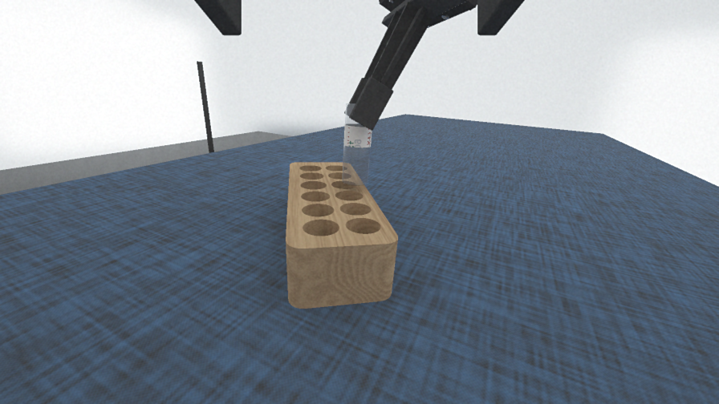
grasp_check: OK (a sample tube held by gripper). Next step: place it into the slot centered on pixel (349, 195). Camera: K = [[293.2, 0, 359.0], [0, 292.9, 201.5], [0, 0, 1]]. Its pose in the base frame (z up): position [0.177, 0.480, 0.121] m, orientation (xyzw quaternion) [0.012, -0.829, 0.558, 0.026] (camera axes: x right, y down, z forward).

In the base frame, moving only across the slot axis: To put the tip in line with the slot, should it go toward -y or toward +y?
+y
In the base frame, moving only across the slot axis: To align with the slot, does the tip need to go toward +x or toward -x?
+x
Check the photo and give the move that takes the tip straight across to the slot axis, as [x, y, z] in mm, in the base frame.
[4.1, 16.6, 0.0]
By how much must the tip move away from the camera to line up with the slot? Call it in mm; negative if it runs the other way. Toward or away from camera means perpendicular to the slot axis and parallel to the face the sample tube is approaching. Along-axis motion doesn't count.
-17
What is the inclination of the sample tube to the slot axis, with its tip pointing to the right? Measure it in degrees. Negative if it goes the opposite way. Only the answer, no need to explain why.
-1
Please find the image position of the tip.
(354, 182)
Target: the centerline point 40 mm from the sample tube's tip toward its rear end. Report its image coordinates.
(358, 133)
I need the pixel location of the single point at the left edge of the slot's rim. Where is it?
(335, 194)
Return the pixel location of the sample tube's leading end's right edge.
(366, 183)
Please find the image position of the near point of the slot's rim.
(348, 200)
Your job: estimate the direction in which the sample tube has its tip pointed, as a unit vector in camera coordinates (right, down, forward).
[-0.07, 0.94, 0.34]
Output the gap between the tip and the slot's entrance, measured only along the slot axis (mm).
5 mm
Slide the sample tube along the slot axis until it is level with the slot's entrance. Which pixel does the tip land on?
(354, 188)
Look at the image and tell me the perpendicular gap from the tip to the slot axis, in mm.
17 mm
